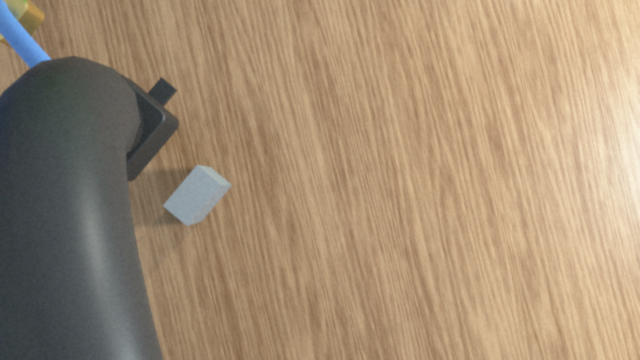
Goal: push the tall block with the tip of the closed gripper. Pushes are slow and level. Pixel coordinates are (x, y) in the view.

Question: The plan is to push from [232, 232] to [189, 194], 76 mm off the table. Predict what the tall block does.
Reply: It starts to tip over.
